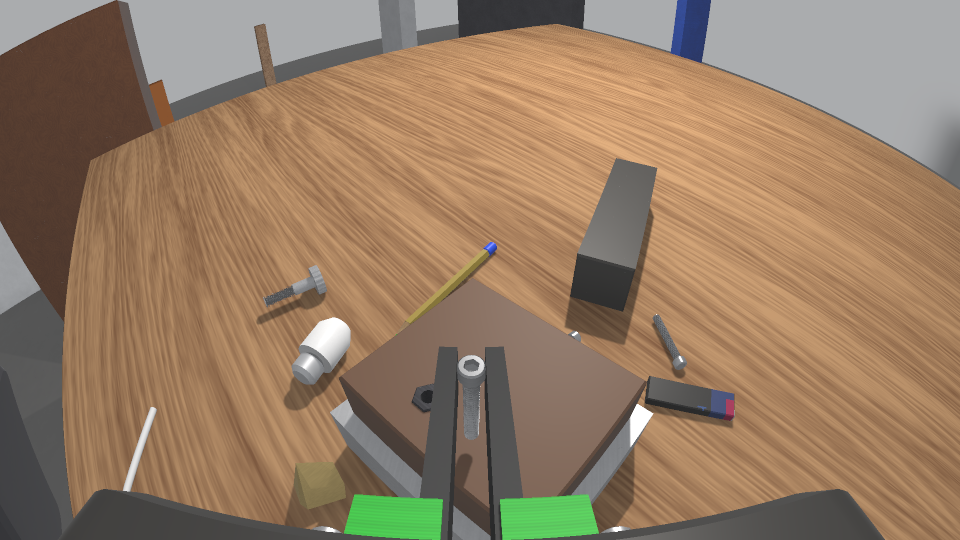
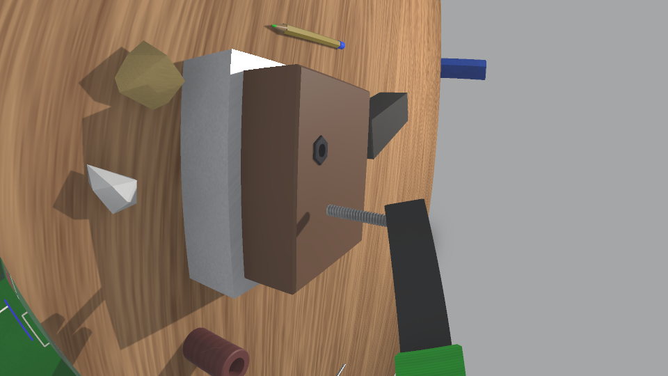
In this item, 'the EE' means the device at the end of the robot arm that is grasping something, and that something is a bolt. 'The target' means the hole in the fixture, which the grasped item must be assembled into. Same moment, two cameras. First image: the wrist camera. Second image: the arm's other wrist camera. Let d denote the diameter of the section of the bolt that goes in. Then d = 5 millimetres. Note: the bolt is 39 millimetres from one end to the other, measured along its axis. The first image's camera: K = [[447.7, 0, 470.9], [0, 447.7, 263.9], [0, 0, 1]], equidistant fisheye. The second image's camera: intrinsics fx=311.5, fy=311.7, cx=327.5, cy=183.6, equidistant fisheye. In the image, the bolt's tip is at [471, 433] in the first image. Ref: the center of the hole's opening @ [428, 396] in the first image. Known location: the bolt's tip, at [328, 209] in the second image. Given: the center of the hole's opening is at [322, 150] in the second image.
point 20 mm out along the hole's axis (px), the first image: [422, 364]
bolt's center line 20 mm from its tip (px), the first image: [471, 403]
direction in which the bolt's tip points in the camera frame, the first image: [0.00, 0.75, 0.66]
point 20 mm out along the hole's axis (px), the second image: [367, 153]
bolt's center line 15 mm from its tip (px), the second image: [362, 216]
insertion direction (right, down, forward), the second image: [-0.89, -0.11, 0.44]
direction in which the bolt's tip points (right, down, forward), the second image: [-0.89, -0.14, 0.43]
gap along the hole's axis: 5.5 mm
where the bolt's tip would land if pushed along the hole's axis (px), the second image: [316, 207]
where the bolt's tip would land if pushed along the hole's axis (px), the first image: [471, 441]

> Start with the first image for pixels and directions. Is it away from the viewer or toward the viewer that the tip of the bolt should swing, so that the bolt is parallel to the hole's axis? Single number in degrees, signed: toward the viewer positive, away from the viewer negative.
1

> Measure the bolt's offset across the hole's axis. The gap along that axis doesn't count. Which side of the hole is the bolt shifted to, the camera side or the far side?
The camera side, 20.4 mm.

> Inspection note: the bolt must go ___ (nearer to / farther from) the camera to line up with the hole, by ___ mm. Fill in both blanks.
Farther from, 20.4 mm
